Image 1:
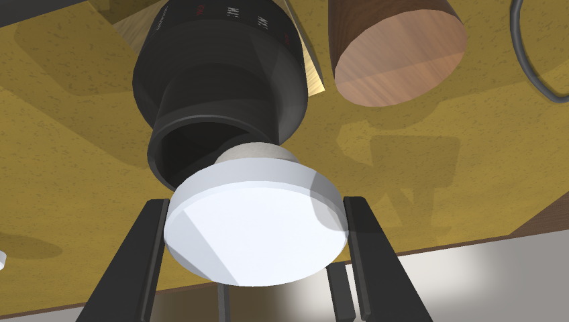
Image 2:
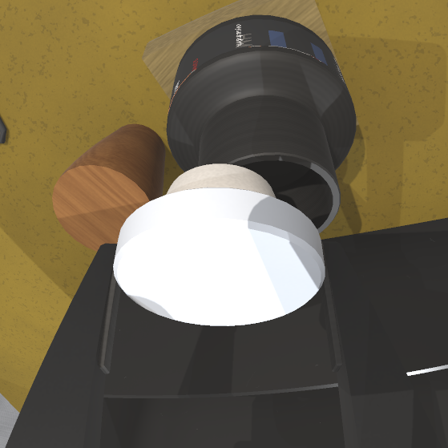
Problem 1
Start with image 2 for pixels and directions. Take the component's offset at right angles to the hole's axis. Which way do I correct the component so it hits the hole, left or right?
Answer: right
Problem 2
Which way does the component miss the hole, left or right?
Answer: left
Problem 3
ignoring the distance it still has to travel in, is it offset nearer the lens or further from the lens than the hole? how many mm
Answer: nearer the lens, 4.4 mm
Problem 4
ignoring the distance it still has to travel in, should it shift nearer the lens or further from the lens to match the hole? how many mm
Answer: further from the lens, 4.4 mm
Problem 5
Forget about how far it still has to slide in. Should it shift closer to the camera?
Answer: No
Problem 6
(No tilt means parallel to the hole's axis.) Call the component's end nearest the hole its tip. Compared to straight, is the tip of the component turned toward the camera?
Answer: Yes
